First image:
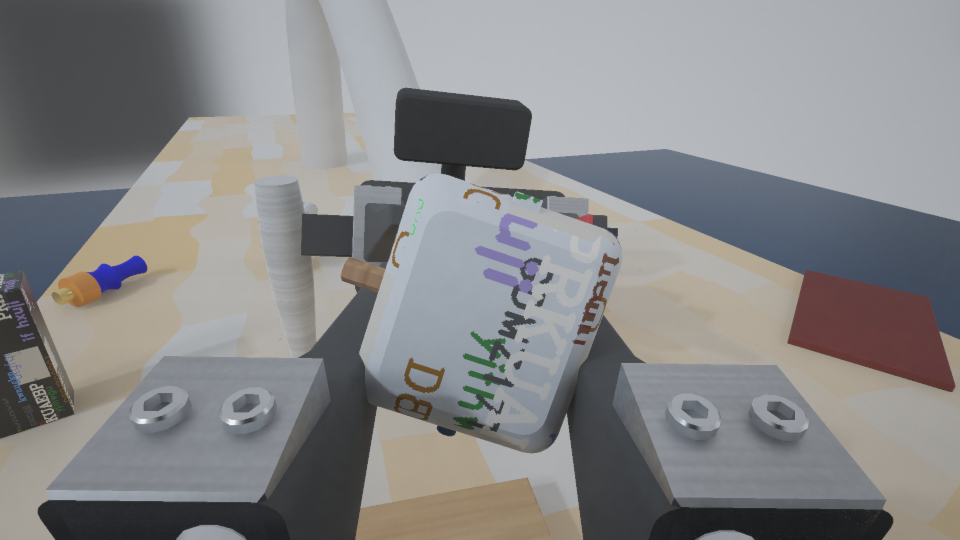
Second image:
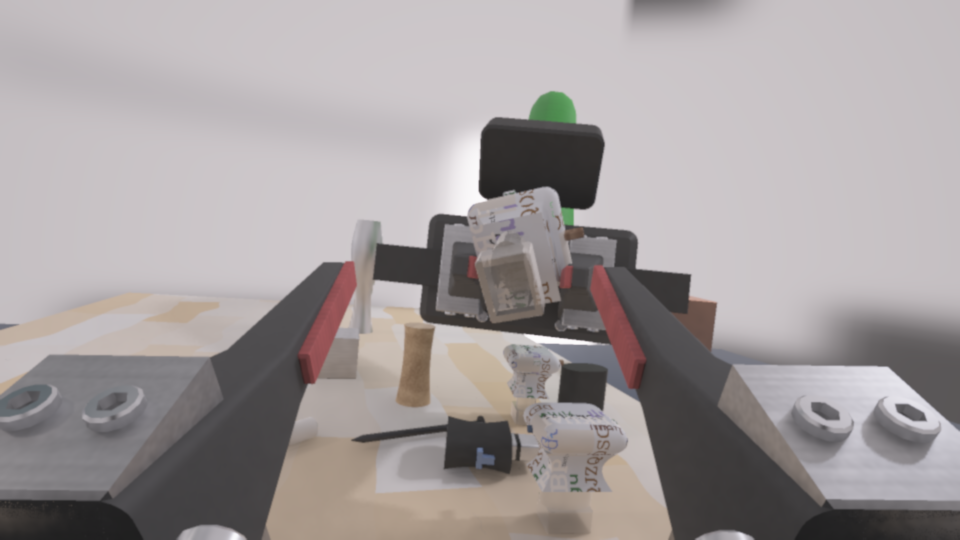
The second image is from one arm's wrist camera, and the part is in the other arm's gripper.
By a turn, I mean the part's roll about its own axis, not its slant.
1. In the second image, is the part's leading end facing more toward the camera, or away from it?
toward
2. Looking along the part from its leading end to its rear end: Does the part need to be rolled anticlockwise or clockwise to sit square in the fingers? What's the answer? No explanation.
clockwise
